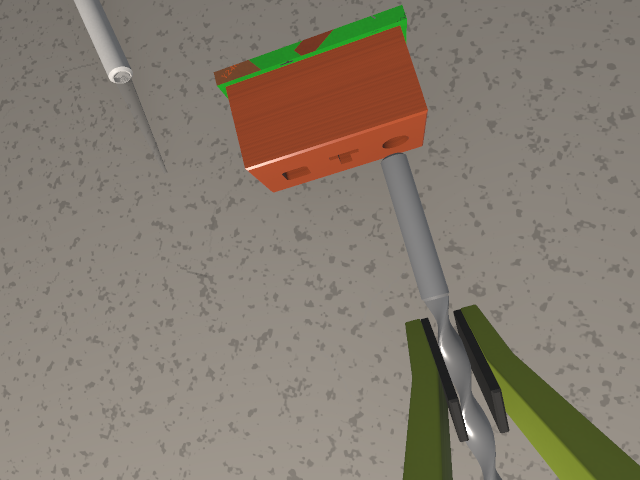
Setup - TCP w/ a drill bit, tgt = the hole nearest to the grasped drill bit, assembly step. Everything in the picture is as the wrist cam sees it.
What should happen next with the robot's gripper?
Move the drill bit 2.2 mm right. Then push it straight in.
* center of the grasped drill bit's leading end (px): [392, 157]
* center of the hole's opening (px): [395, 142]
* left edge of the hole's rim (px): [382, 146]
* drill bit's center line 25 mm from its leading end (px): [415, 232]
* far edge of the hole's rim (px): [396, 146]
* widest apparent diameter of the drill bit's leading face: 22 px
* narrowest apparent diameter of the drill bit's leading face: 7 px
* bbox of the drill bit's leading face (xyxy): [382, 152, 402, 161]
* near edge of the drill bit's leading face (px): [391, 154]
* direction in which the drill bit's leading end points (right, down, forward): [-0.25, -0.95, 0.18]
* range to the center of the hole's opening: 14.5 cm
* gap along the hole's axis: 4.5 mm
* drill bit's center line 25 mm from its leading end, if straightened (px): [415, 232]
